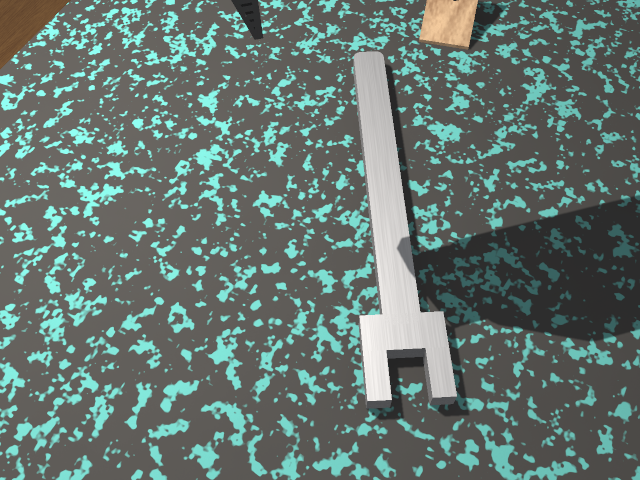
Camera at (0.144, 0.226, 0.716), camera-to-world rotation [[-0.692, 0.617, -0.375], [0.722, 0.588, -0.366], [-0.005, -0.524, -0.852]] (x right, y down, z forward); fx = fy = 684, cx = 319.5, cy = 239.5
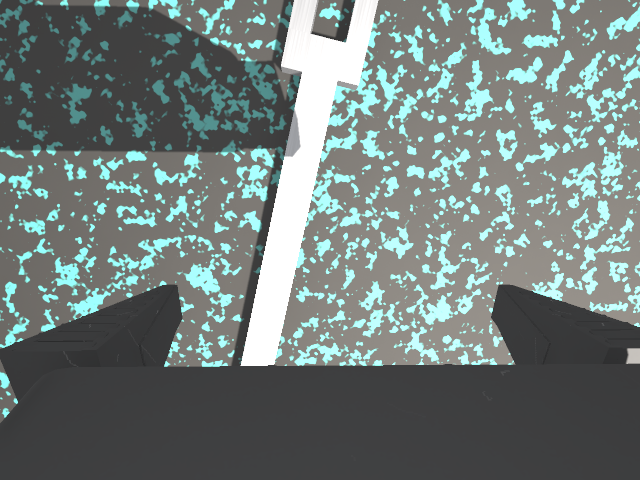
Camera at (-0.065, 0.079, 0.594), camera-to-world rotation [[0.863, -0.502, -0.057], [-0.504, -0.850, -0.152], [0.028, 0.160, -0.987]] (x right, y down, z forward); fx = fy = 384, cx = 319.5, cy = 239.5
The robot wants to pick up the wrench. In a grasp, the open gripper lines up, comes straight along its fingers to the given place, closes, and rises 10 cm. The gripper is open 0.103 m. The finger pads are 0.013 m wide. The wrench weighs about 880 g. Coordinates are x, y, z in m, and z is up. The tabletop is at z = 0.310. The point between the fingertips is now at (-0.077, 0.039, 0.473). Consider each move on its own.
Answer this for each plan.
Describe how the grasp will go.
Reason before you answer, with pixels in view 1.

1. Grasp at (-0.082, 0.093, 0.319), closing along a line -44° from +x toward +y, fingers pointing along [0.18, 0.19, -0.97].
Open fingertips: (336, 228) and (485, 223)
Their height above the table: 0.009 m
Way in: clear.
The fingers overlap it by 0.007 m from their tips.
Width at the pads: 0.024 m
Once gripped, the pads press on it head-on.
Weight: about 880 g
Center of mass: (387, 219)
The pads can hold that.
Answer: It's held firmly, and lifts cleanly.

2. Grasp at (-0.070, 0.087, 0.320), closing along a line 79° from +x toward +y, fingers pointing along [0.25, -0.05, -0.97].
Open fingertips: (348, 181) and (442, 285)
Their height above the table: 0.010 m
Way in: clear.
The fingers overlap it by 0.006 m from their tips.
They meet a corner or a slope.
That's too steep for friction to hold.
Answer: It slips out of the fingers as they lift.

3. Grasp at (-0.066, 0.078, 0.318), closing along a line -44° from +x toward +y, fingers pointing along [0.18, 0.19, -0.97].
Open fingertips: (305, 230) and (454, 226)
Their height above the table: 0.008 m
Way in: clear.
The fingers overlap it by 0.008 m from their tips.
Width at the pads: 0.024 m
Once gripped, the pads press on it head-on.
Weight: about 880 g
Center of mass: (387, 219)
The pads can hold that.
Answer: It's held firmly, and lifts cleanly.

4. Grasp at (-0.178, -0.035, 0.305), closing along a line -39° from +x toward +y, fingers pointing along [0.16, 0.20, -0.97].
Open fingertips: (302, 82) and (425, 69)
Their height above the table: -0.005 m
Way in: a finger hits the table at (301, 71).
Answer: A finger hits the table on the way in.

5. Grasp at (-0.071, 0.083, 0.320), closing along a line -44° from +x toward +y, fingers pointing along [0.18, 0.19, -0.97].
Open fingertips: (314, 228) and (464, 223)
Their height above the table: 0.010 m
Way in: clear.
The fingers overlap it by 0.006 m from their tips.
Width at the pads: 0.023 m
Once gripped, the pads press on it head-on.
Weight: about 880 g
Center of mass: (387, 219)
The pads can hold that.
Answer: It's held firmly, and lifts cleanly.

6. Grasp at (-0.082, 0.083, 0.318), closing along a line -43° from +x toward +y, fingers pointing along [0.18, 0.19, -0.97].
Open fingertips: (326, 222) and (473, 215)
Their height above the table: 0.008 m
Way in: clear.
The fingers overlap it by 0.008 m from their tips.
Width at the pads: 0.023 m
Once gripped, the pads press on it head-on.
Weight: about 880 g
Center of mass: (387, 219)
The pads can hold that.
Answer: It's held firmly, and lifts cleanly.
